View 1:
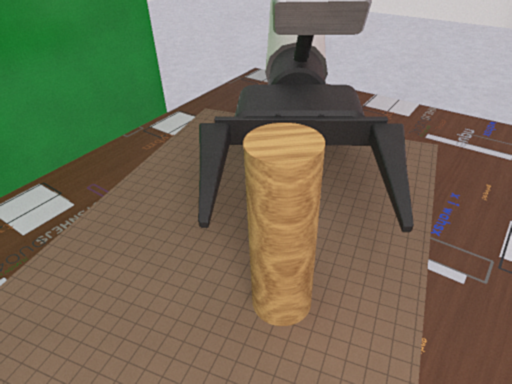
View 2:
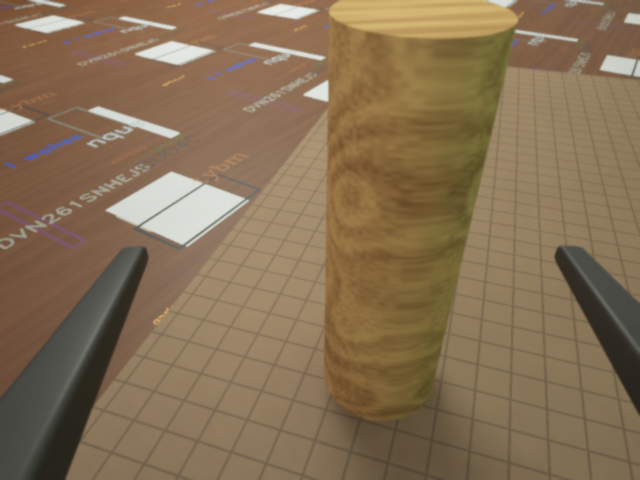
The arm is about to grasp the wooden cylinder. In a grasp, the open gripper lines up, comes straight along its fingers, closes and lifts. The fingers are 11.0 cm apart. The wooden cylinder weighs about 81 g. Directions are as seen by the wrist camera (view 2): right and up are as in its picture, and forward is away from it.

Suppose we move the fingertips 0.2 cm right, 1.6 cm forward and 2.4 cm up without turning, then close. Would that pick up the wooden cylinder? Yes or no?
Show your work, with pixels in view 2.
Open fingertips: (171, 170) and (535, 170)
Their height above the table: 6.8 cm
Way in: clear.
The fingers overlap it by 4.1 cm from their tips.
Width at the pads: 3.8 cm
Once gripped, the pads press on it about 5° from head-on.
Weight: about 81 g
Center of mass: (394, 238)
The pads can hold that.
Answer: Yes

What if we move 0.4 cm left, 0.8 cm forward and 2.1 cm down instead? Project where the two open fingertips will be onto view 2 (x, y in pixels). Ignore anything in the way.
(144, 324) and (529, 323)

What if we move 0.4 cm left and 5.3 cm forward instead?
(186, 249) and (479, 248)
